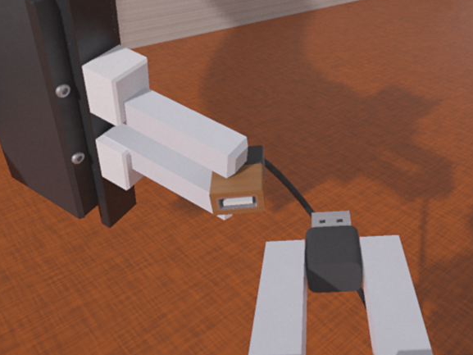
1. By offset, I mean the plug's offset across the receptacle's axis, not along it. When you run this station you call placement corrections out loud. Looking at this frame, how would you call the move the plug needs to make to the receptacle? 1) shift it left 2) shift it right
1

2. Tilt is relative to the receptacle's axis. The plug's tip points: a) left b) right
b

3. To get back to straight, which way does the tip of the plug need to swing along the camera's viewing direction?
Toward the camera

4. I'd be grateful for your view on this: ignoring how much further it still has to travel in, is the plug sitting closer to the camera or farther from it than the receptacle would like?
closer
